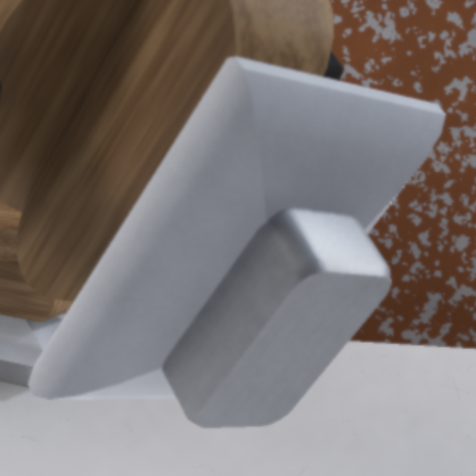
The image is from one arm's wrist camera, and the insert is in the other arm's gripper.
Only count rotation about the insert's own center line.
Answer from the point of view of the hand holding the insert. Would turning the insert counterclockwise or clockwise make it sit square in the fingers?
Clockwise
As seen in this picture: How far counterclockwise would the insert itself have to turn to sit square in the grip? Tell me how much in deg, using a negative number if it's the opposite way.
+15
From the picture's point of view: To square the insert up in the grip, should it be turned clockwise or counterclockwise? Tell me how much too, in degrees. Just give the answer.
15 deg counterclockwise
